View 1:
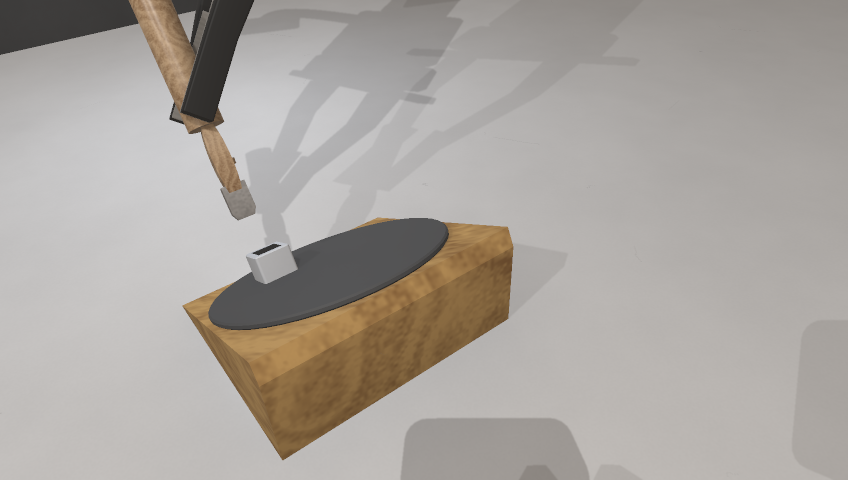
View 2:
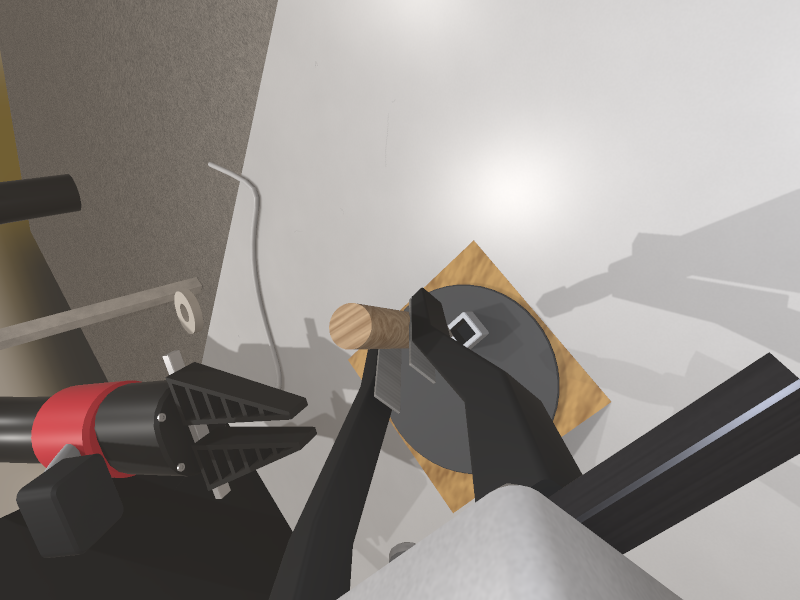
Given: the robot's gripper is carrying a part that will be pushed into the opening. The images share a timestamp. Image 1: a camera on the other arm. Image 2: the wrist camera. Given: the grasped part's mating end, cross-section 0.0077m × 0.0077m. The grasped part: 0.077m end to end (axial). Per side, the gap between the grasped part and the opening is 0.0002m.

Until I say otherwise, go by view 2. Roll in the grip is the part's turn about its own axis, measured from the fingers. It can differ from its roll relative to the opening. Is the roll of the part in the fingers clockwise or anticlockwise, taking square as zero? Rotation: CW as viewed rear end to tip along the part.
clockwise
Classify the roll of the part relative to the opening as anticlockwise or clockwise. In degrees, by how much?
clockwise, 9°
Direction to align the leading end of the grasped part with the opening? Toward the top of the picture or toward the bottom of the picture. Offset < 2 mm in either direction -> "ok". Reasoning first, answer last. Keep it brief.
Tip at (441, 332), opening at (462, 332)
Gap along the axis ≈ 12.9 mm
Pushed straight in, it lands at (453, 330)
Its miss has a component of 2.8 px toward the top of the picture
Scale that way ≈ 2.44 px/mm
Offset = 2.8 / 2.44 = 1.1 mm
So: ok
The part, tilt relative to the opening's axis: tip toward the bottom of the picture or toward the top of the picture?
down
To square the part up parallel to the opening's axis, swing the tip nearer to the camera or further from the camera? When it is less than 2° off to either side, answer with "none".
nearer
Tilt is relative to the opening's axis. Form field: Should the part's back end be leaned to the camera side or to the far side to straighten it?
The back end should be leaned 6° to the far side.
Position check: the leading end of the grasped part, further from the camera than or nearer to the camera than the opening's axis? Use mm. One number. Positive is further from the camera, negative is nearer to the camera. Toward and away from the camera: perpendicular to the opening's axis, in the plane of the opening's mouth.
3.5
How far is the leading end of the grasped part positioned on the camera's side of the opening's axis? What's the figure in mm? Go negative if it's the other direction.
-3.5
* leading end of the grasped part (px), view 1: (246, 217)
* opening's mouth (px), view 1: (266, 249)
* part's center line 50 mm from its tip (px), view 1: (181, 69)
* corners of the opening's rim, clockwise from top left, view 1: (252, 253), (273, 243), (281, 245), (259, 255)
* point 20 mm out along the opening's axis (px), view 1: (244, 193)
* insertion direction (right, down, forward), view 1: [0.30, 0.92, 0.26]
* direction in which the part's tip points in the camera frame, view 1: [0.36, 0.92, 0.16]
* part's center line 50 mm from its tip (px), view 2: (392, 329)
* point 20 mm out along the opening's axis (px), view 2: (443, 335)
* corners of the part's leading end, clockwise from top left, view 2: (432, 329), (444, 322), (451, 335), (439, 341)
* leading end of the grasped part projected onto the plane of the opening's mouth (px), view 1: (261, 253)
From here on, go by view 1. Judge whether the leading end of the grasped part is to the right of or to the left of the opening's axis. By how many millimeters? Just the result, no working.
left, 2.1 mm
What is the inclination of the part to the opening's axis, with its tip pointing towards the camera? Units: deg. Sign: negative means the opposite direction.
7
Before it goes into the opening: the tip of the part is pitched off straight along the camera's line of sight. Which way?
Toward the lens
